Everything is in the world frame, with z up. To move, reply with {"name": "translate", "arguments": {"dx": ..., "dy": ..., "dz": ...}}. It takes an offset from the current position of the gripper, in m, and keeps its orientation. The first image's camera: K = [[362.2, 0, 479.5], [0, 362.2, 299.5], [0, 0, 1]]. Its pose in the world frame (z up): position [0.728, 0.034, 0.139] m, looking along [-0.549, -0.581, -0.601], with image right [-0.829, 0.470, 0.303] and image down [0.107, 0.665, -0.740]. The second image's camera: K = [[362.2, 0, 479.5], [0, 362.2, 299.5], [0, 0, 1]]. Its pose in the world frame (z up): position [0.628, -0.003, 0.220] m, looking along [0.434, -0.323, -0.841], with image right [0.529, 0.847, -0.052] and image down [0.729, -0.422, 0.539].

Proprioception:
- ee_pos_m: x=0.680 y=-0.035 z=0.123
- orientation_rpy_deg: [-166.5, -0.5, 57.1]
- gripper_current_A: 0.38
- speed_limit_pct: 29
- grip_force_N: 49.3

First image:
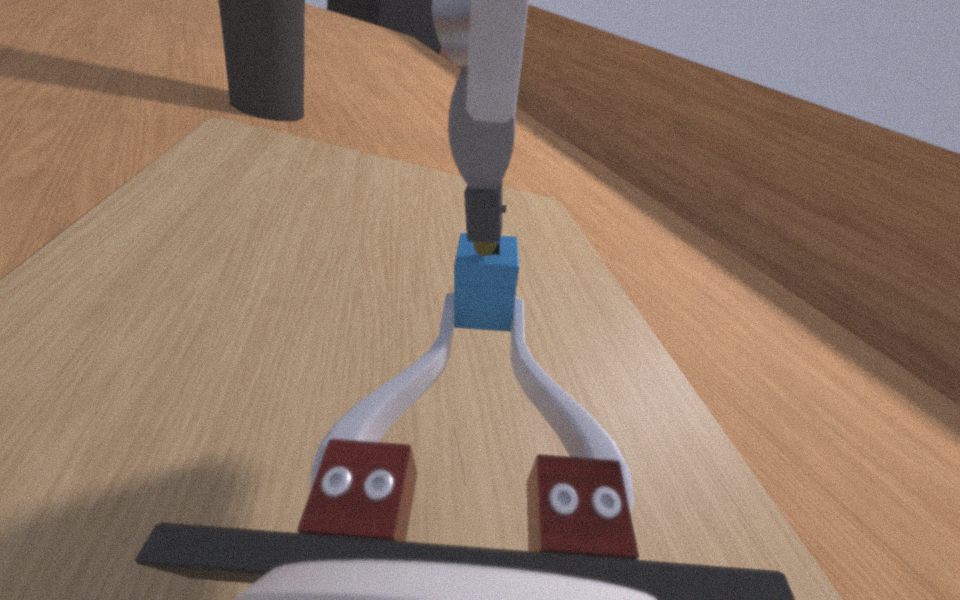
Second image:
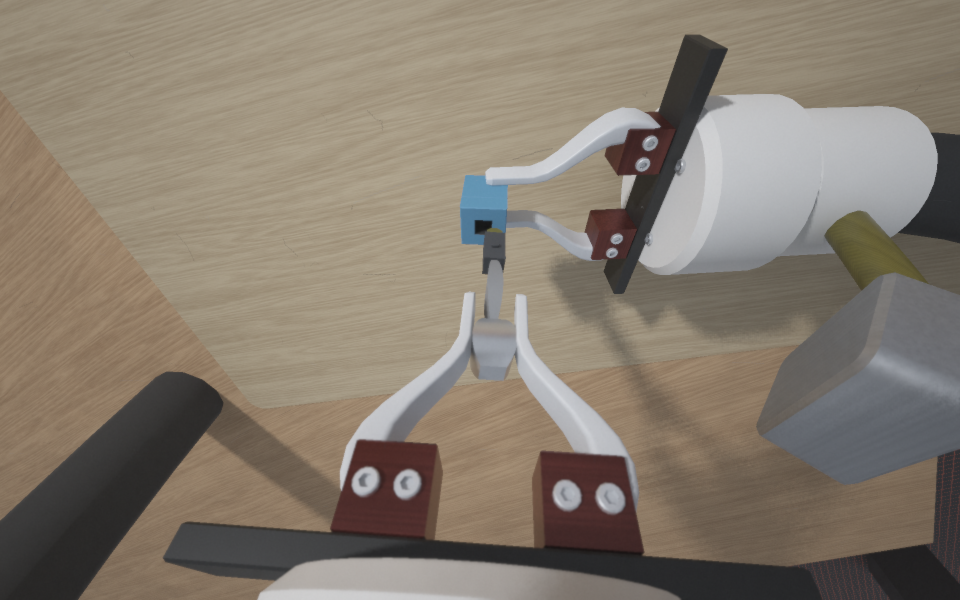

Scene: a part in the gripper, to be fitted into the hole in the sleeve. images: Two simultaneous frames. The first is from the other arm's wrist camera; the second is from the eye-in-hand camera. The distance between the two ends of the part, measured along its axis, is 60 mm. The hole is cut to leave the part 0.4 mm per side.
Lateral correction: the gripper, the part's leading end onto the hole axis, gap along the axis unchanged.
{"name": "translate", "arguments": {"dx": -0.003, "dy": -0.003, "dz": 0.000}}
